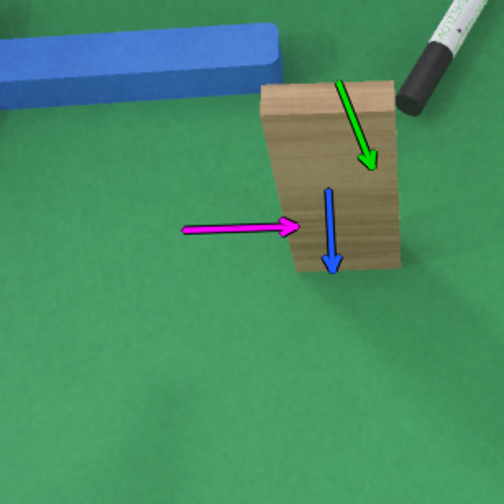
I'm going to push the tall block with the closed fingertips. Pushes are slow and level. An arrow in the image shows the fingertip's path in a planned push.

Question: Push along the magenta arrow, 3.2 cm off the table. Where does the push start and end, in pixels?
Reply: From [184, 230] to [295, 226]

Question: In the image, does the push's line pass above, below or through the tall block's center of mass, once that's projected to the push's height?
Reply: Through it

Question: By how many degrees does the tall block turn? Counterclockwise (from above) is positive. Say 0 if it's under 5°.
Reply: 0
